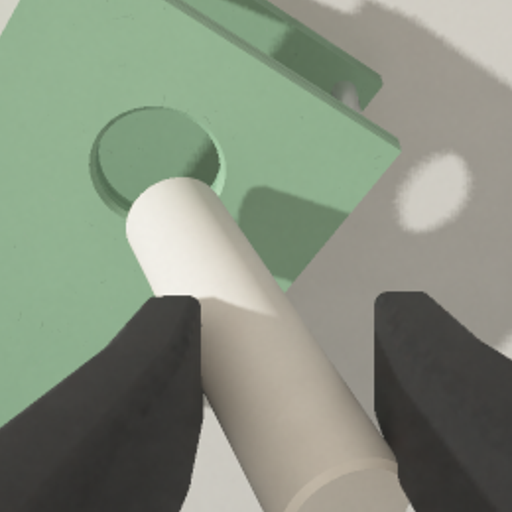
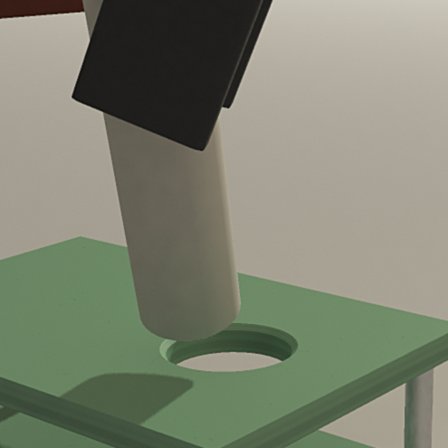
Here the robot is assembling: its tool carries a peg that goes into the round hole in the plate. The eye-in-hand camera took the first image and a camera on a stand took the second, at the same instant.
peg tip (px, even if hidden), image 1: (173,219)
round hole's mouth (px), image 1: (157,169)
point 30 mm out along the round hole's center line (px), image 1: (140,263)
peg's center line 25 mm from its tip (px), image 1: (221,300)
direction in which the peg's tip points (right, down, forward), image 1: [-0.35, -0.52, 0.78]
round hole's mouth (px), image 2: (228,346)
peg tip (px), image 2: (190,311)
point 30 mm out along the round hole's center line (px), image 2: (223,173)
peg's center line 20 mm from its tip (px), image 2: (176,213)
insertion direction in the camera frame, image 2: [0.02, 0.94, 0.35]
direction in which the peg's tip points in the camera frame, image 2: [0.08, 0.75, 0.65]
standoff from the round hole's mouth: 7.2 mm
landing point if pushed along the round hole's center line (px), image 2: (192,351)
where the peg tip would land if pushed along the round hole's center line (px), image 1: (176,198)
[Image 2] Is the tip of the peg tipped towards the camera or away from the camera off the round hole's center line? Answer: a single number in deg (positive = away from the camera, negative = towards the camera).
20
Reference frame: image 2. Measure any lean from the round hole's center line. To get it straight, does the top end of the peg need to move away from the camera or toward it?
Away
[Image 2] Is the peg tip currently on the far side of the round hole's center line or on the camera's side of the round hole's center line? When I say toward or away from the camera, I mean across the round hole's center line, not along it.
camera's side
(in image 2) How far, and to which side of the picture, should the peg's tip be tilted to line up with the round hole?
4° to the left
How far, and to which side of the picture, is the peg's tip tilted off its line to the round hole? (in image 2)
4° to the right
